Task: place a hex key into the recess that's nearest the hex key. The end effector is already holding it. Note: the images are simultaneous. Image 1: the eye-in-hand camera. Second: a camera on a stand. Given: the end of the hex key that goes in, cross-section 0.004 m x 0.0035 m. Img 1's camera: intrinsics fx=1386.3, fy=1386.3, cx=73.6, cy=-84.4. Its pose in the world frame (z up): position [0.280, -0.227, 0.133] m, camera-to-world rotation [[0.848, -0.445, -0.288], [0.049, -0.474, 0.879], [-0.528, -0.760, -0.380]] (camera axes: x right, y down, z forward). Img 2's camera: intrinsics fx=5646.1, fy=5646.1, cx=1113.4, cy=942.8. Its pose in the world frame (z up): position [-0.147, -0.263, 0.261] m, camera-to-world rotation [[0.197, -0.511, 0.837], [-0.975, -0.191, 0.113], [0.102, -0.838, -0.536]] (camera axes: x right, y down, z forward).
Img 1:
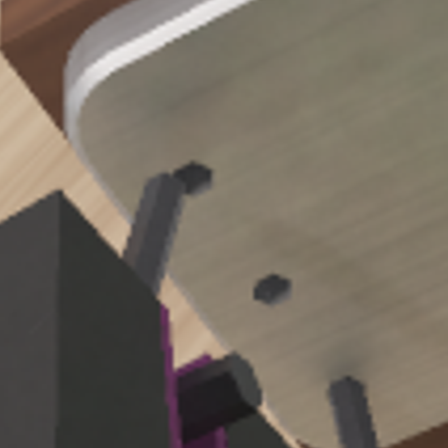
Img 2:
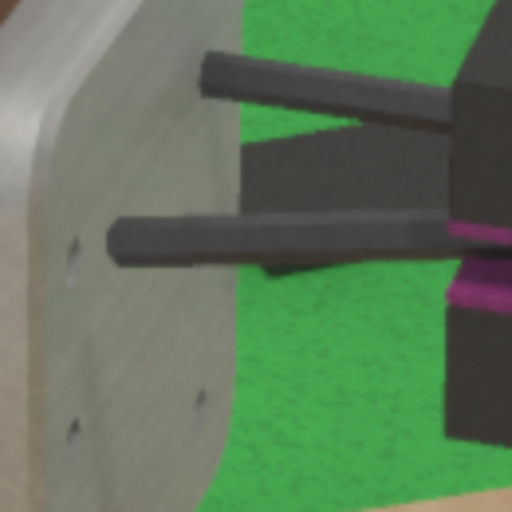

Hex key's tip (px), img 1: x=166, y=189
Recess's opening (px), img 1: x=193, y=179
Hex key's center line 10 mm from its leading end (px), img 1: x=149, y=245
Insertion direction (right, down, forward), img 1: [0.00, -0.45, 0.89]
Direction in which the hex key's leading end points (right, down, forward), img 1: [0.21, -0.30, 0.93]
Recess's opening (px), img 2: x=73, y=262
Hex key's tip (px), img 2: x=115, y=243
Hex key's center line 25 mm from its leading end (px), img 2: x=409, y=235
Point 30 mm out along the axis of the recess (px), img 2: x=442, y=320
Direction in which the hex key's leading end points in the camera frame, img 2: [-0.96, -0.01, 0.27]
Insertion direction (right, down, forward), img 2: [-0.99, -0.16, 0.06]
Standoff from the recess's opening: 3.9 mm
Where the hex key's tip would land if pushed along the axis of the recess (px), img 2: x=67, y=235
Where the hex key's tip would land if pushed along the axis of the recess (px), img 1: x=163, y=164
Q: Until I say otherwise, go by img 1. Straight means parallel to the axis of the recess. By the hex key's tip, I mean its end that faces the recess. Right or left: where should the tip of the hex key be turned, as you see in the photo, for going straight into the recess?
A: left
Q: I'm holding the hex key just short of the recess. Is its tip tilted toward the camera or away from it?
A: Away from the camera.
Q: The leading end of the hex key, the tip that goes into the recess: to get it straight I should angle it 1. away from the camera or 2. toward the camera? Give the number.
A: 2
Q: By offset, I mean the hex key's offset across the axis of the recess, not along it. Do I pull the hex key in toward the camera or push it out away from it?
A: Push it out away from the camera, 2.2 mm.
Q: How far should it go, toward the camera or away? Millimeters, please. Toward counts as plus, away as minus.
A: -2.2 mm
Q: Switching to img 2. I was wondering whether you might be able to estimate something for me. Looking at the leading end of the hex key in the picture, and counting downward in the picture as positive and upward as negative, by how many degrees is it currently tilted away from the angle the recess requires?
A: +9°
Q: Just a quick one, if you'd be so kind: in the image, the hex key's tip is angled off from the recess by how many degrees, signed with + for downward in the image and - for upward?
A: +9°
